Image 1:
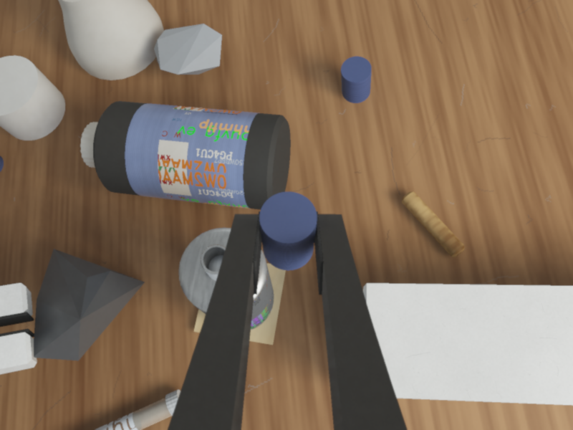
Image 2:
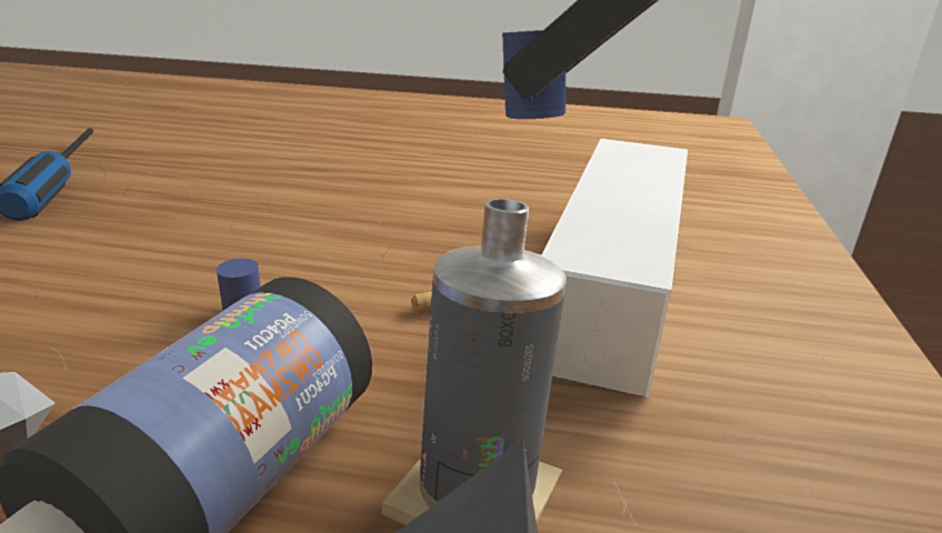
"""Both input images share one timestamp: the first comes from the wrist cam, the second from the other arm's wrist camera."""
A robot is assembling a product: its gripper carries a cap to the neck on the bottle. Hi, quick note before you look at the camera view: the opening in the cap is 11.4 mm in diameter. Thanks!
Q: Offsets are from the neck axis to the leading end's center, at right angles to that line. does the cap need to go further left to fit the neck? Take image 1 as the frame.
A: yes
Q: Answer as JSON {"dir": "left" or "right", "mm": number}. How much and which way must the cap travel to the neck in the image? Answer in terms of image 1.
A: {"dir": "left", "mm": 24.0}
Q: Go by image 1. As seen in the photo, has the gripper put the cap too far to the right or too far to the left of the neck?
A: It has put it too far to the right.
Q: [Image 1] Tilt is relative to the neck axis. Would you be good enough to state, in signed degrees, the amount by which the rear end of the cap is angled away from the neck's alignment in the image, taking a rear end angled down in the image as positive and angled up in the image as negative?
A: -9°
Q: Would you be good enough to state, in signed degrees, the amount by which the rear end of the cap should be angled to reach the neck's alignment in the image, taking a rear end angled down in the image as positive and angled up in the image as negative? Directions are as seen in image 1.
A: +9°
